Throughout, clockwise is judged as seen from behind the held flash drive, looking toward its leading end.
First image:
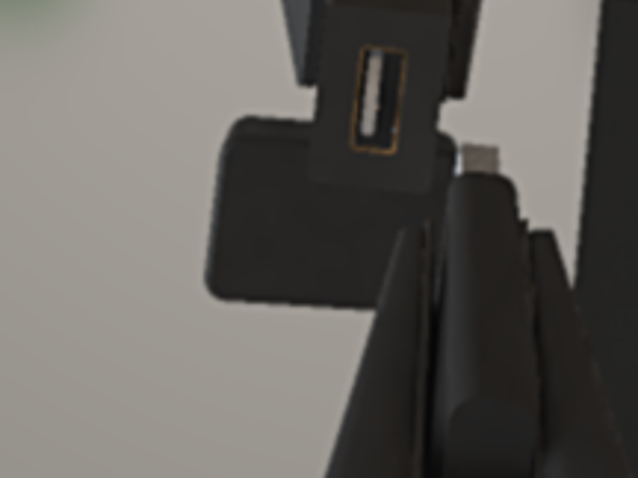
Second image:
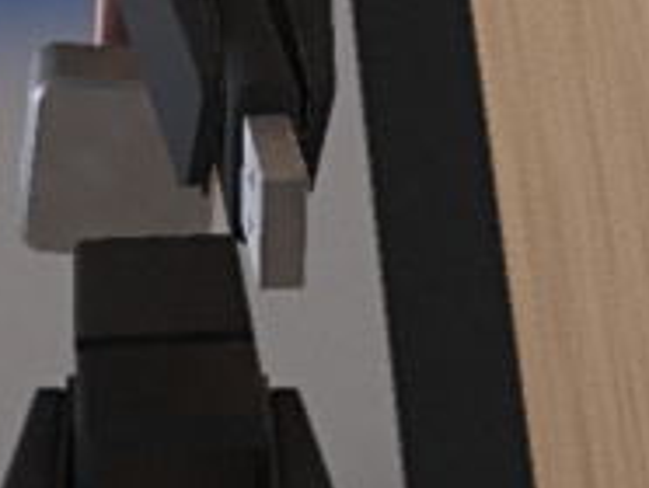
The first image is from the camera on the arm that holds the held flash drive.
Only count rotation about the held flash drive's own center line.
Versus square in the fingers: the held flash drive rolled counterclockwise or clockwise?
Clockwise
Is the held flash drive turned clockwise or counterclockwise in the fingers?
Clockwise
